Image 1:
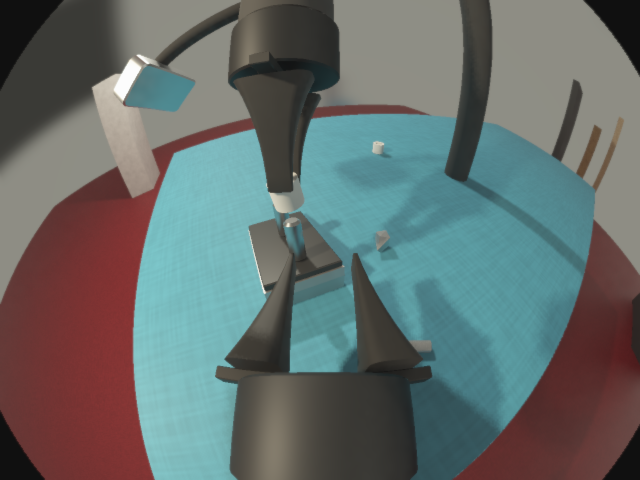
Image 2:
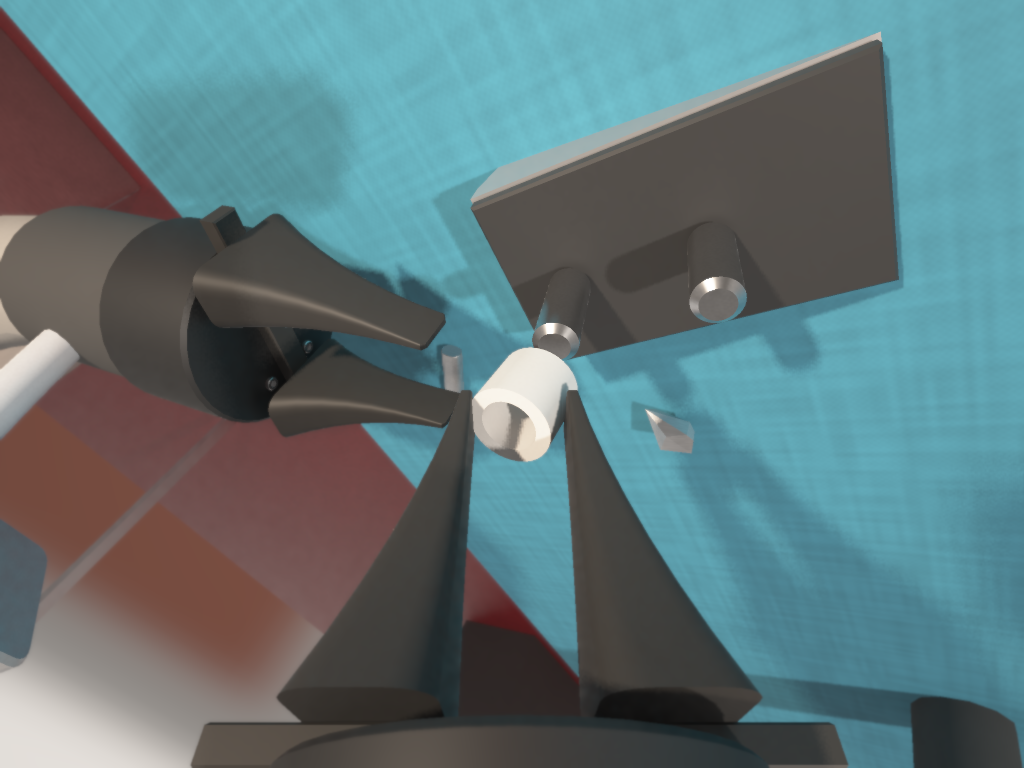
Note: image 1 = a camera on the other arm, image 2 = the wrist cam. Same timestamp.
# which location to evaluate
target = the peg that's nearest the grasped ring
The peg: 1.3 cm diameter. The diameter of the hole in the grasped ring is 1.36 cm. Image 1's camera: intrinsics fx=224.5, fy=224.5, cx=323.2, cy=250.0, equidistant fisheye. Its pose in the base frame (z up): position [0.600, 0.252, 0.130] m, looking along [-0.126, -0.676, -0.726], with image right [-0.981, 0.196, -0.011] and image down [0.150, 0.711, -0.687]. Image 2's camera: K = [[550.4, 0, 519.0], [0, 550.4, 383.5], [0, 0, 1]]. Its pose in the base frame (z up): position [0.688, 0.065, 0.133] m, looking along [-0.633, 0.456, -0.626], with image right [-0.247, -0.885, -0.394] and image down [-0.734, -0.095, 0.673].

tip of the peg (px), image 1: (291, 220)
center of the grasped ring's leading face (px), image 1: (290, 203)
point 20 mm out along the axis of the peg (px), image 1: (286, 194)
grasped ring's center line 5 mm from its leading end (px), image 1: (287, 197)
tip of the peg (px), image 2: (554, 346)
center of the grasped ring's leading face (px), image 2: (539, 382)
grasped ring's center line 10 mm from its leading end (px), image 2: (523, 404)
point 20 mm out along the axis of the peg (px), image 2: (541, 395)
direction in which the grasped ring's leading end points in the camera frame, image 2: [0.40, -0.53, 0.74]
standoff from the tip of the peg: 13.4 mm
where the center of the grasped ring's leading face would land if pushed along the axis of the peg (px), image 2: (548, 350)
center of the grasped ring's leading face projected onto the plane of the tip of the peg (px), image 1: (293, 221)

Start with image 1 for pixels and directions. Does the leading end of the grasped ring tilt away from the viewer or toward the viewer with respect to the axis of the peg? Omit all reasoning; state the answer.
away

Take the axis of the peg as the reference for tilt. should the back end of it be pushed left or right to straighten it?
right

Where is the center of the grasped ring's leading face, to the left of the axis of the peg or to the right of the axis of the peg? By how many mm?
1.1 mm right

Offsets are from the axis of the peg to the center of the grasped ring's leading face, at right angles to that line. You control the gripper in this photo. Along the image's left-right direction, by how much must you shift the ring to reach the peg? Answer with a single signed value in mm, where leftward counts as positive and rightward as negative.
+1.1 mm

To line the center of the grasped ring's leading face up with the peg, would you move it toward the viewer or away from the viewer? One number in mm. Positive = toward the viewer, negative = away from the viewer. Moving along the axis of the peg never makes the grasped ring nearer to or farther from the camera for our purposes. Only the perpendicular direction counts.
-2.0
